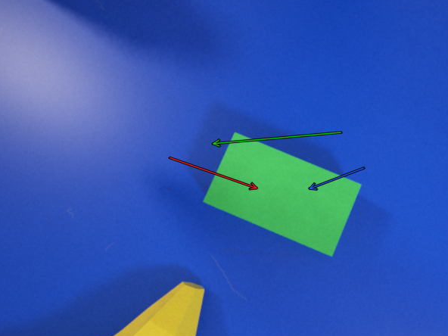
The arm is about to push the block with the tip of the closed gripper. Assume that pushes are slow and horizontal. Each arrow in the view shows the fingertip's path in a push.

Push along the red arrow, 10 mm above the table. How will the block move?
It slides along with almost no turn.
